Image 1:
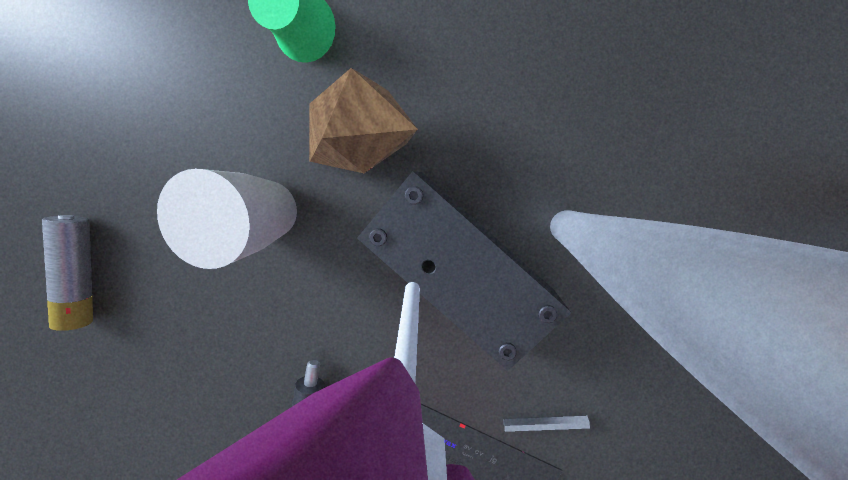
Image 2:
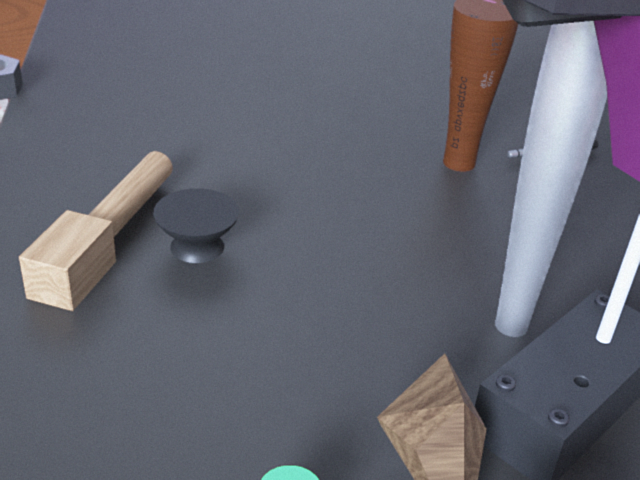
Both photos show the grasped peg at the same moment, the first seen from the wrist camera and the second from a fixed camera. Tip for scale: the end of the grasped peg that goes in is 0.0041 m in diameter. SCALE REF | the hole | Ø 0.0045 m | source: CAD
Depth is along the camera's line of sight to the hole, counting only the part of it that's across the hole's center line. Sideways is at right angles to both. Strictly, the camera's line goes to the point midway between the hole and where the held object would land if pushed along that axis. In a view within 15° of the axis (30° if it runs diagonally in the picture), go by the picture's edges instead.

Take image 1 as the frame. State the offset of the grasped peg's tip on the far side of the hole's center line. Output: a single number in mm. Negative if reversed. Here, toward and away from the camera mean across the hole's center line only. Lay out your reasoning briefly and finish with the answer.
Image 1: tip at (412, 288), hole at (428, 267)
Image 2: tip at (603, 338), hole at (581, 381)
Let g be the gap along the axis, d the offset away from image 1's camera, and s the offset to the right in image 1
s ≈ -1.6 mm
In image 1 it looks 7.5 mm out along the axis: 0.28 g + 0.96 d + 0.02 s = 7.5
In image 2 it looks 13.8 mm out along the axis: 0.75 g - 0.03 d + 0.66 s = 13.8
Solving: g = 19.9 mm, d = 2.0 mm
=> 2.0
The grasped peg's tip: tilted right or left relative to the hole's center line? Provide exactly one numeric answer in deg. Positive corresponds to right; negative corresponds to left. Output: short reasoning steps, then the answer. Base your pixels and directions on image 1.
Tip at (412, 288)
30 mm back along its center line: (406, 347)
If it were straight, that would be at (387, 338)
The difference has a component of 21.0 px right
At about 5.11 px/mm, that's 21.0 / 5.11 = 4.1 mm
Its tail end leans asin(4.1 / 30) = 8° that way, so its tip points left
=> -8
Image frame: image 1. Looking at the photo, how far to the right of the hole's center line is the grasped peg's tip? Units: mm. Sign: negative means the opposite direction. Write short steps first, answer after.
Tip at (412, 288), hole at (428, 267)
Gap along the axis ≈ 19.9 mm
Pushed straight in, it lands at (422, 270)
Its miss has a component of 4.6 px left
Scale that way ≈ 2.95 px/mm
Offset = 4.6 / 2.95 = 1.6 mm
=> -1.6
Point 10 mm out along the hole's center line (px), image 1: (424, 275)
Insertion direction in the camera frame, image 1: [0.13, -0.18, 0.98]
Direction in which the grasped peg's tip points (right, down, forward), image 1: [0.01, -0.24, 0.97]
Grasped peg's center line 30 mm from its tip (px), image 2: (635, 250)
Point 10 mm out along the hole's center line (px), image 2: (589, 357)
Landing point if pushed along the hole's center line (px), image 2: (586, 386)
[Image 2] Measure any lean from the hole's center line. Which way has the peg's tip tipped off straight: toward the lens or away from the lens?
Toward the lens, by 8°.
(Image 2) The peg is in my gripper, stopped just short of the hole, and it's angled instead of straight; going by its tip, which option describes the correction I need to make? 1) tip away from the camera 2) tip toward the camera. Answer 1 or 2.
1
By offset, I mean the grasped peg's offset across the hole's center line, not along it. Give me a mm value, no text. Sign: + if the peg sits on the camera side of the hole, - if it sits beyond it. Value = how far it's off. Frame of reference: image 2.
1.6
